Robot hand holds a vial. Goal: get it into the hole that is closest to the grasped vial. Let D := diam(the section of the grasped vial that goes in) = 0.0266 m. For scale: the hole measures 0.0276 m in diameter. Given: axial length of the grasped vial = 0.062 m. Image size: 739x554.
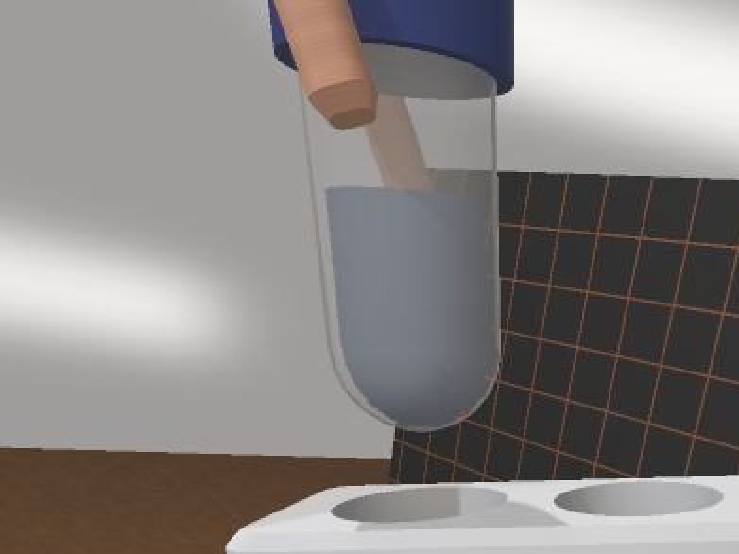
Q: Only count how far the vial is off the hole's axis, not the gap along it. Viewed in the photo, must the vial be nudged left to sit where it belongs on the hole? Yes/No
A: Yes
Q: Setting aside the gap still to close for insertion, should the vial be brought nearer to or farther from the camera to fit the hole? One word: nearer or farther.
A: nearer
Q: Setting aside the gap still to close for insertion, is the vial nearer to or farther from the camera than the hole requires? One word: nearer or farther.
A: farther
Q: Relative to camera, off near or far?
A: Far
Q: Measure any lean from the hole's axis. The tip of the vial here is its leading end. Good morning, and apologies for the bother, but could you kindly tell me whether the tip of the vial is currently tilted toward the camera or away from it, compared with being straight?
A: Away
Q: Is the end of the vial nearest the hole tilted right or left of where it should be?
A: left
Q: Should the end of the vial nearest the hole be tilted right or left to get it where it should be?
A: right
